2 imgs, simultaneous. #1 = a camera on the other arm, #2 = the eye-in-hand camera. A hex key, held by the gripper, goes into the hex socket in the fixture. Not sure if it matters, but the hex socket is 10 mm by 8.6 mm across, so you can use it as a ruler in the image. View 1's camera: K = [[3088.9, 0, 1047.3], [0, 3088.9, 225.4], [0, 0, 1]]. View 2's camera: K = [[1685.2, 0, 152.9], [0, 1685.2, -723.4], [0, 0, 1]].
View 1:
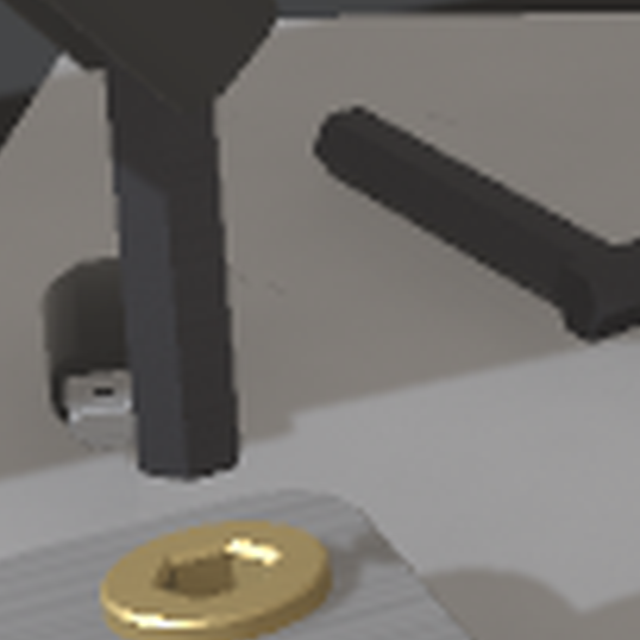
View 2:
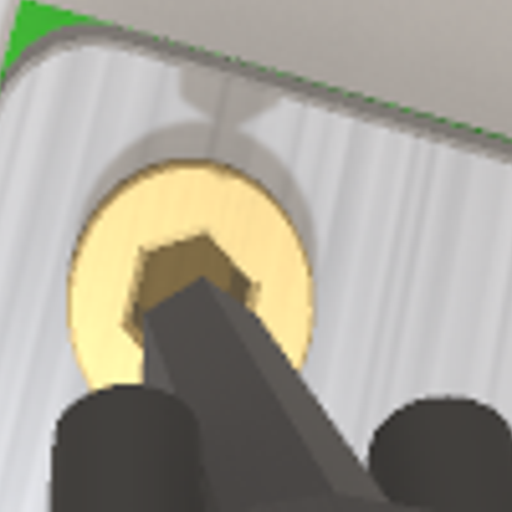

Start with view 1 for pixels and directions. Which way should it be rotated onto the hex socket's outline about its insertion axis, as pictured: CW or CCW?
CW

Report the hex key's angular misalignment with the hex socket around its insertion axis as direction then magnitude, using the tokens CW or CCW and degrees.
CCW 12.7

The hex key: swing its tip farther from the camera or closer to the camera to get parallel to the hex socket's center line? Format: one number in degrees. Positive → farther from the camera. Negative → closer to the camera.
0.3

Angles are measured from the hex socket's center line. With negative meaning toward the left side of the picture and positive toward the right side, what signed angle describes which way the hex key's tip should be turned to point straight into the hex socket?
+3.4°
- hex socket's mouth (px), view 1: (215, 569)
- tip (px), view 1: (190, 462)
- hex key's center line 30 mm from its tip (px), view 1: (164, 133)
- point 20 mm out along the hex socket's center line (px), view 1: (184, 361)
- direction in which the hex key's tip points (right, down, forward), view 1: [-0.02, 0.94, 0.34]
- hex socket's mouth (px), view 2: (191, 303)
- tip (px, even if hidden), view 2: (199, 351)
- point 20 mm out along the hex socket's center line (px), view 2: (215, 378)
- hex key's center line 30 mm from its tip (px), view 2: (255, 466)
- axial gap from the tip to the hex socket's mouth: 10.6 mm
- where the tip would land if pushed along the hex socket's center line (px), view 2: (188, 313)
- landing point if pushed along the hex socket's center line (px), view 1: (206, 571)

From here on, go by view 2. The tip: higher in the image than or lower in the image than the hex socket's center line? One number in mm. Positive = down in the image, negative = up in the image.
0.7
